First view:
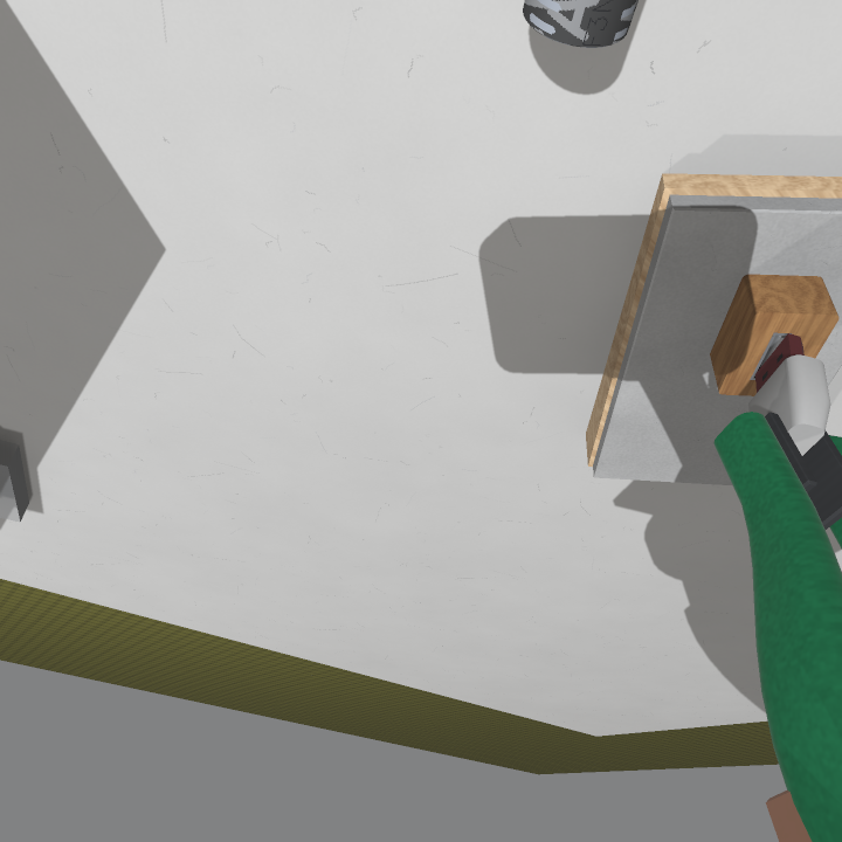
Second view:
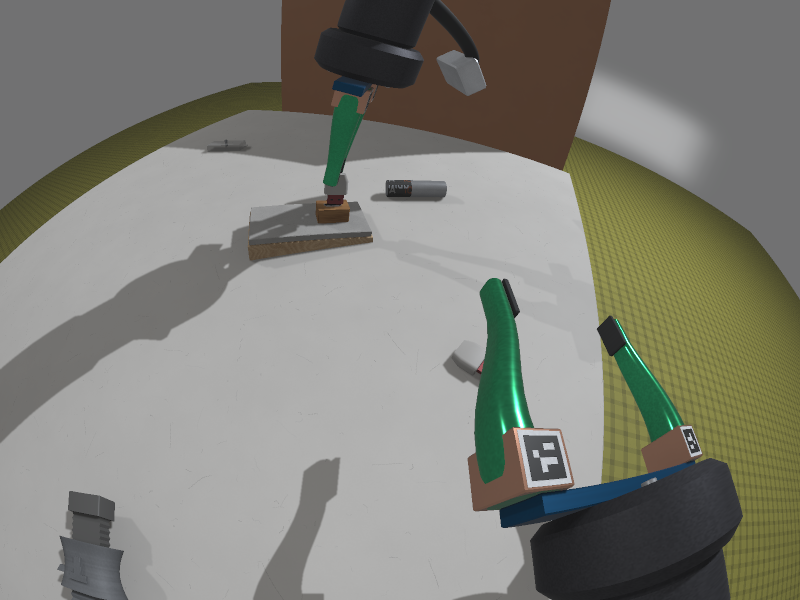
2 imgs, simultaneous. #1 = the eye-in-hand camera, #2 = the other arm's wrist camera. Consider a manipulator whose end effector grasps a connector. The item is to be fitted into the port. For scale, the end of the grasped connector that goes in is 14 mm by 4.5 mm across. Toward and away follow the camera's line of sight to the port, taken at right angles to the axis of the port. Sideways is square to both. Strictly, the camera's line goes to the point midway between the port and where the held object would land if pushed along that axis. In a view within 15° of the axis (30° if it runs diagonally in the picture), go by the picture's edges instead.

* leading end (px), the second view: (335, 203)
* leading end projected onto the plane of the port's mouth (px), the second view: (335, 204)
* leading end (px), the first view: (780, 356)
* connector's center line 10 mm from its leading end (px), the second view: (335, 192)
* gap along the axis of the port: 1 mm
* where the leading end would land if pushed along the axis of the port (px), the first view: (779, 352)
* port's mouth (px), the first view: (774, 357)

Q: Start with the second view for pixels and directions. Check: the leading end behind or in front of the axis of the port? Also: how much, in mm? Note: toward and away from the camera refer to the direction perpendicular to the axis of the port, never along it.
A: 0 mm
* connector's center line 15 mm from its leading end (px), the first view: (786, 405)
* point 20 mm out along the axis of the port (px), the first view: (796, 425)
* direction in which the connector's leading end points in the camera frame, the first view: [0.24, -0.76, 0.60]
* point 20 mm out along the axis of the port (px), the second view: (334, 183)

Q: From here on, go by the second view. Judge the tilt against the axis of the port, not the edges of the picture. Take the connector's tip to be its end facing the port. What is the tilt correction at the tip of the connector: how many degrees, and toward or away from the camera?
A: 8.2° away from the camera

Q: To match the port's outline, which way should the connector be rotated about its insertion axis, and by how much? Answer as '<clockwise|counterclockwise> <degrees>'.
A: counterclockwise 9.2

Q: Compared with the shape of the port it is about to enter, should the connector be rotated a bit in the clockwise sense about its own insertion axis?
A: No
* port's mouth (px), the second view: (332, 204)
